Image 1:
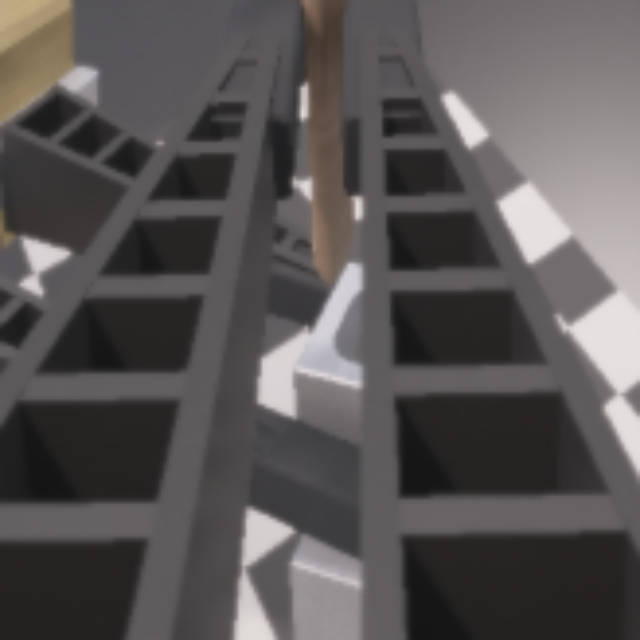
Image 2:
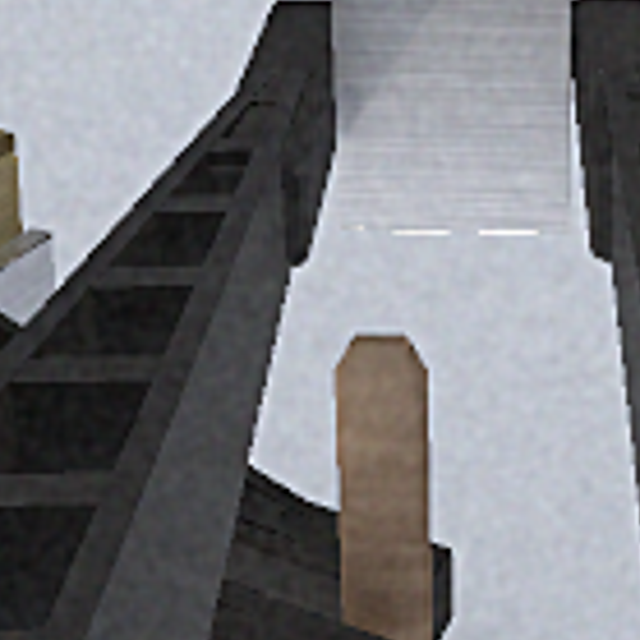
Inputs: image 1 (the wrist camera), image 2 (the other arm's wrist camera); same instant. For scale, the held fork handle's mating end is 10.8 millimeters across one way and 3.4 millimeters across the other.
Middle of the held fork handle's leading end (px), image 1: (335, 268)
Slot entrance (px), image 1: (372, 322)
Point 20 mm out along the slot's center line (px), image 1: (369, 212)
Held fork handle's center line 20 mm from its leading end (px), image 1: (330, 148)
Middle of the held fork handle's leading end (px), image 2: (380, 338)
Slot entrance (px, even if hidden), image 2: (461, 195)
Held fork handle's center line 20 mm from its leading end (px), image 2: (384, 496)
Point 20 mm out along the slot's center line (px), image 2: (464, 357)
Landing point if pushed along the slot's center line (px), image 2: (376, 202)
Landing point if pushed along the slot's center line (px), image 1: (339, 363)
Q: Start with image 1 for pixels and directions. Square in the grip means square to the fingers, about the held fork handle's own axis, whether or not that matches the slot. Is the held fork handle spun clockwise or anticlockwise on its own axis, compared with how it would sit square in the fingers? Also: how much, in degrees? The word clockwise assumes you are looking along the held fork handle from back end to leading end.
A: 20° clockwise
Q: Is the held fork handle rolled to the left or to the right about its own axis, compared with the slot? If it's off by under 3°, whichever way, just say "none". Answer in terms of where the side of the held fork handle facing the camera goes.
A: none
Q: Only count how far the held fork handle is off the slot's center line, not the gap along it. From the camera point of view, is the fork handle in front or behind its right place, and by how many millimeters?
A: In front, 8.0 mm
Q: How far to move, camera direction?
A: 8.0 mm away from the camera.
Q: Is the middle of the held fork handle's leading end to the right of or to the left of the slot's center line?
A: Left
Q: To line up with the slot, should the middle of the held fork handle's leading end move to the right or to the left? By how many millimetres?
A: 5.3 mm right
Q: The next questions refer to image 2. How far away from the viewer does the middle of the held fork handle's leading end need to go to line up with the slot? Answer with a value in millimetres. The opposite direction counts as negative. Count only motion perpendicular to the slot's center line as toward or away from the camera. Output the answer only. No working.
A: +0.7
